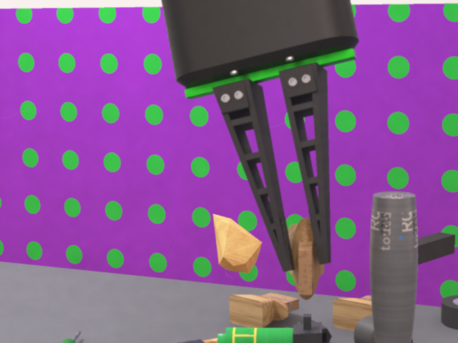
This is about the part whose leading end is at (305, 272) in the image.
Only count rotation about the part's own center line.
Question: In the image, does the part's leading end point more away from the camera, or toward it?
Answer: Toward

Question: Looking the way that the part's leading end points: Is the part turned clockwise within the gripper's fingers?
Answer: No
